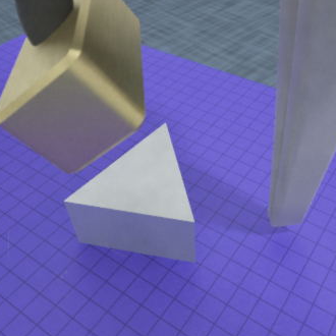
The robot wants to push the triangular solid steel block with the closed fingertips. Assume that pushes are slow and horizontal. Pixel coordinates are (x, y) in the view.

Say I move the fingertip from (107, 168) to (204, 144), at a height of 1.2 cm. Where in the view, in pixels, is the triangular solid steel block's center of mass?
(145, 199)

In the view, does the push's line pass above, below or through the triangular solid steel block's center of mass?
Above it

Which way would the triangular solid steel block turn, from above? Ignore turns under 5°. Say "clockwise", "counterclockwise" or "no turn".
clockwise
